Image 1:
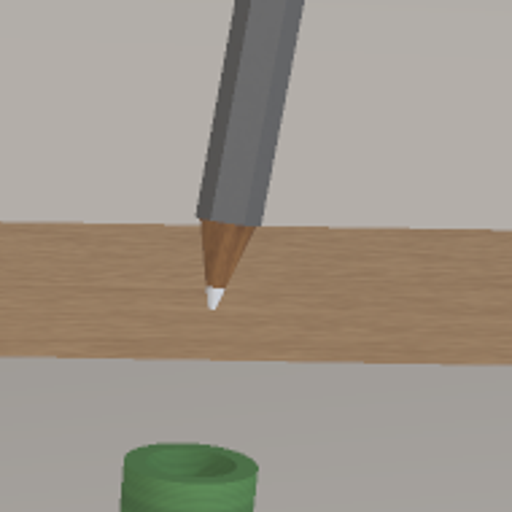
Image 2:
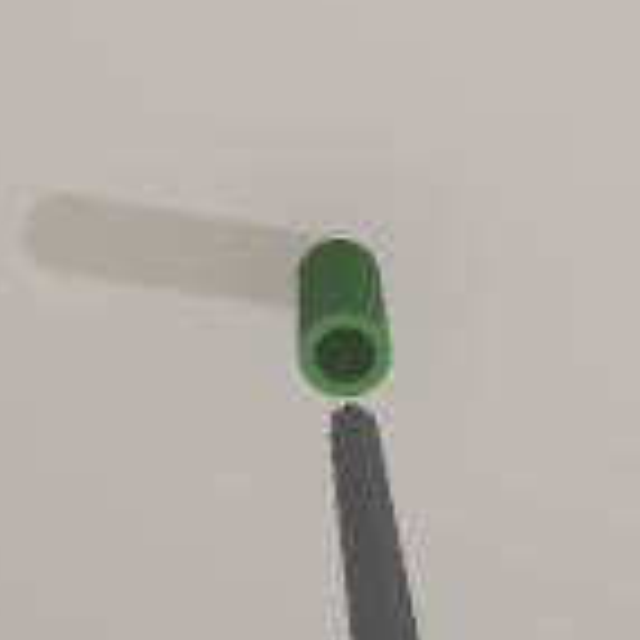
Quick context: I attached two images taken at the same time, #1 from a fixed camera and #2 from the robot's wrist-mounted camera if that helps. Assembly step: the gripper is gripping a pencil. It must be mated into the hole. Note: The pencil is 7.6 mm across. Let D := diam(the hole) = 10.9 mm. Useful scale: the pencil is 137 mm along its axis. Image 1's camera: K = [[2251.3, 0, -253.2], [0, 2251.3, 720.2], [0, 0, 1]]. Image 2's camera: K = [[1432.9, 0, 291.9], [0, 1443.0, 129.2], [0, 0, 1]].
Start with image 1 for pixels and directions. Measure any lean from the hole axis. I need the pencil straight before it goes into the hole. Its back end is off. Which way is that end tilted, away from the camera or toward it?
Away from the camera.

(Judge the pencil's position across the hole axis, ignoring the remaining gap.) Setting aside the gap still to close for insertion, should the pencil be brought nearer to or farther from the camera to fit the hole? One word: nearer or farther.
nearer

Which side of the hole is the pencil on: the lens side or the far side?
the far side

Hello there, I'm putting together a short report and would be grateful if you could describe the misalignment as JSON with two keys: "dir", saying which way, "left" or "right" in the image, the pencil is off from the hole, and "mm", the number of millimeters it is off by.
{"dir": "right", "mm": 0.7}

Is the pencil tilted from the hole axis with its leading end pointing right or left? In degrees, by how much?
5° left

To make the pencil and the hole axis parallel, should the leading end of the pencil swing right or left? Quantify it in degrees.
5° right

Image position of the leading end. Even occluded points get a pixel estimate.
(211, 309)

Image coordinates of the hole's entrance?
(190, 463)

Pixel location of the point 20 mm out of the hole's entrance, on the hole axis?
(206, 299)

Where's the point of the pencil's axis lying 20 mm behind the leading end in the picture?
(244, 134)

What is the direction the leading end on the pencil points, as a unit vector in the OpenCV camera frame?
[-0.13, 0.95, 0.29]

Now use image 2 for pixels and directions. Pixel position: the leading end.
(349, 403)

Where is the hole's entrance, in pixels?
(344, 355)

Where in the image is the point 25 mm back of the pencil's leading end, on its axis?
(358, 466)

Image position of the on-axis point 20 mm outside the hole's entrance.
(349, 417)

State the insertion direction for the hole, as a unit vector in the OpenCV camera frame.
[-0.01, -0.34, 0.94]

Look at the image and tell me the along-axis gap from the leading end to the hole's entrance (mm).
18.5

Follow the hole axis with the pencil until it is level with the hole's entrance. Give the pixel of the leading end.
(344, 347)

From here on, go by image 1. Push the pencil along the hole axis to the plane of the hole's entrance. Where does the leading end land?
(196, 459)

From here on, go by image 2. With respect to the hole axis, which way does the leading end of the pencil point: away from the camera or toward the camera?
away

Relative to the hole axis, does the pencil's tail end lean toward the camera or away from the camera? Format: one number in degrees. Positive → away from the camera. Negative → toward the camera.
-10
